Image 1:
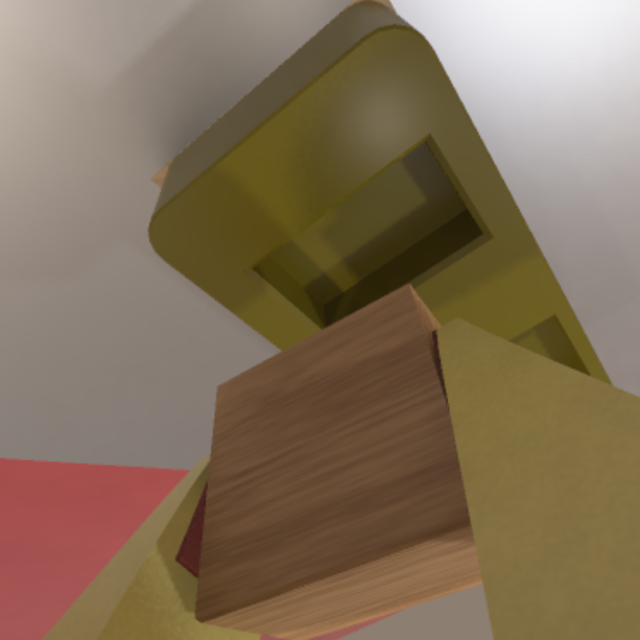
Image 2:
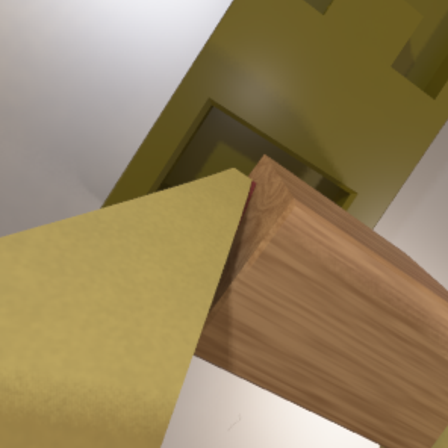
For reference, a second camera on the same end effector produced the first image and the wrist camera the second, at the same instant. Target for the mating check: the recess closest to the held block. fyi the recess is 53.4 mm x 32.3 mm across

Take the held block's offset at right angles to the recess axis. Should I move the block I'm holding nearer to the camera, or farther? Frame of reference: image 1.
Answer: I should move it nearer.

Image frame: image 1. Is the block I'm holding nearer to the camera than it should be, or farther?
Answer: It's farther than it should be.

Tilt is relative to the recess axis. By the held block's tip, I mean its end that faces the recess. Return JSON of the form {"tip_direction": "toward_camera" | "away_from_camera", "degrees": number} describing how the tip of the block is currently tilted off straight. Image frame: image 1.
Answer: {"tip_direction": "toward_camera", "degrees": 4}

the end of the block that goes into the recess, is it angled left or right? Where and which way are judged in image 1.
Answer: right

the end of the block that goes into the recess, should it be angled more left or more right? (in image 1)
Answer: left

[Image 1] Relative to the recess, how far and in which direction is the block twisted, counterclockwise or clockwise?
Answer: It's twisted 3° clockwise.

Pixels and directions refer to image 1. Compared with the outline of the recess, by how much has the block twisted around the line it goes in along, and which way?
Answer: Clockwise, 3°.

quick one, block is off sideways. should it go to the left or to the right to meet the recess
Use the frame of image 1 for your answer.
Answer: to the right
